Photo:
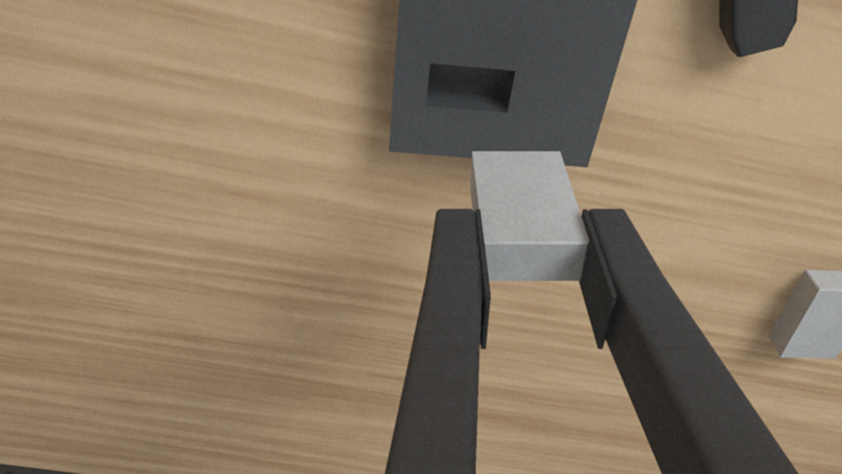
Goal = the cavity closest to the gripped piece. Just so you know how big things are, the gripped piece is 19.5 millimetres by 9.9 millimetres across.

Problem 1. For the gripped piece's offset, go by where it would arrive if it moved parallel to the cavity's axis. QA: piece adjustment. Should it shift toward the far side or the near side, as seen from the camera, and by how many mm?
Near side, 10 mm
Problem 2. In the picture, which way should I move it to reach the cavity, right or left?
left
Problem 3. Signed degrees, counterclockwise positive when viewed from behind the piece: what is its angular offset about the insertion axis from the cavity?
+5
